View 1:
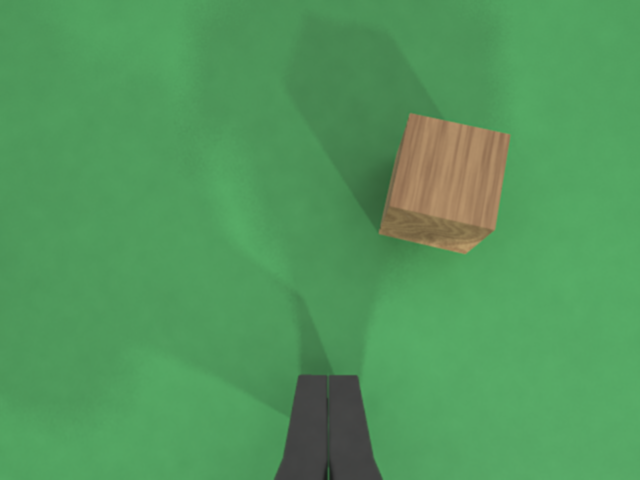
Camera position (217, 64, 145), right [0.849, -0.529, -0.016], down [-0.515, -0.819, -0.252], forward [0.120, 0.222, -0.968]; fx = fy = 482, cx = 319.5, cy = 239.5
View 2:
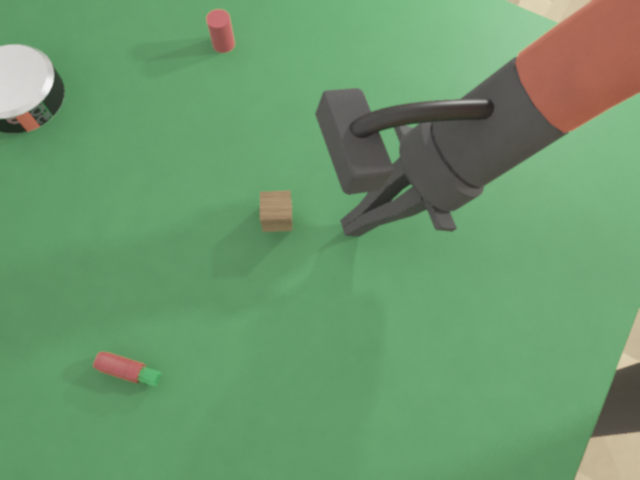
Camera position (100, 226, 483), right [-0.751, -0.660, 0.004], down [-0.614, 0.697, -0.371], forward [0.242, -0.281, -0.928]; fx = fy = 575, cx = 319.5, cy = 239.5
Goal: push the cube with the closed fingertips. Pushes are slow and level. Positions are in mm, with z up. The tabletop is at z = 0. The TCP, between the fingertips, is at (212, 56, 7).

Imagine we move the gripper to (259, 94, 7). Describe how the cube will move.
It slides, and turns clockwise by about 30° (seen from above).

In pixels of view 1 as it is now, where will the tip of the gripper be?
(395, 201)

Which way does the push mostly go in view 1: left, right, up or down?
up

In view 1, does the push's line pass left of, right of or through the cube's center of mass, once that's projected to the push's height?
Left of it
